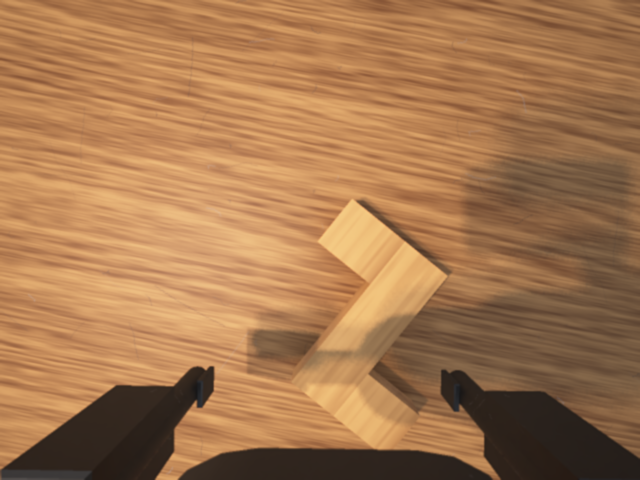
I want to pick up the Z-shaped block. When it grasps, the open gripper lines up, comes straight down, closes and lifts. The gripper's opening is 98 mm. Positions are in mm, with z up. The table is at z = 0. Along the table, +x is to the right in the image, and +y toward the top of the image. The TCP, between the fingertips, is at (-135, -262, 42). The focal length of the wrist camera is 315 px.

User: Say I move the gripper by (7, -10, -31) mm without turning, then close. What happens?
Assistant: It's held firmly, and lifts cleanly.
